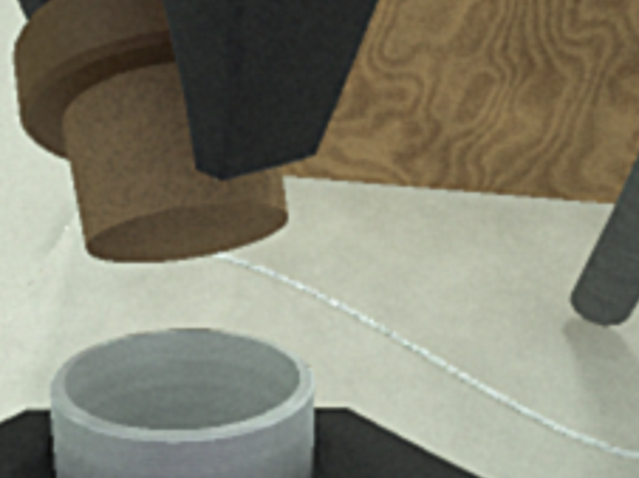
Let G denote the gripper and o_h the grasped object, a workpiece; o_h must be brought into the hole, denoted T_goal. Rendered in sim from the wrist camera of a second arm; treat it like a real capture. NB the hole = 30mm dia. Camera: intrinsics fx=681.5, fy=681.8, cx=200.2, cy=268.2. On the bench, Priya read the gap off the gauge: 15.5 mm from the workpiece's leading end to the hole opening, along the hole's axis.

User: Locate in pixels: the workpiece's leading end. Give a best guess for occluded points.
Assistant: (187, 236)

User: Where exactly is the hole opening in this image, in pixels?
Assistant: (182, 372)

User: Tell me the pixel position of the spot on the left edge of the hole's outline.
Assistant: (65, 376)

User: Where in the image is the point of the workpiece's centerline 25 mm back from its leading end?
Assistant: (161, 70)

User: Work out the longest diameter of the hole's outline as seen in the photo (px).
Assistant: 236 px

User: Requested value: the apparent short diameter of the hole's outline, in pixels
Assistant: 98 px

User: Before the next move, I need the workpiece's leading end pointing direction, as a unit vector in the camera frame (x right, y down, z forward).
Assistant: [0.16, 0.97, -0.21]

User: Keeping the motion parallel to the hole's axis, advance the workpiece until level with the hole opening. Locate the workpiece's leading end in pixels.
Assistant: (190, 342)

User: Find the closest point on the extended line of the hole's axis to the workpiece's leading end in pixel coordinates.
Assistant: (179, 255)

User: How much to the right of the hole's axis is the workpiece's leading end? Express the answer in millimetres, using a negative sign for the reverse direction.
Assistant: 1

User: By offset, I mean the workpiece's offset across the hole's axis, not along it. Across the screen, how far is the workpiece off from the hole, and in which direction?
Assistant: 1 mm to the right

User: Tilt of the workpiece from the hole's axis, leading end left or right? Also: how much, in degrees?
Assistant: Right, 7°

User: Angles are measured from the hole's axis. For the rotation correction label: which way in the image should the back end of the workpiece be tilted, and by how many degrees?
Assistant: Right, 7°

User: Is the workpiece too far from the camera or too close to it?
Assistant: Too far from the camera, by 10 mm.

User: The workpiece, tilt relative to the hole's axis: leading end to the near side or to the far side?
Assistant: Near side

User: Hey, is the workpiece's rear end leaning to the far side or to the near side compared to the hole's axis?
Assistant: Far side
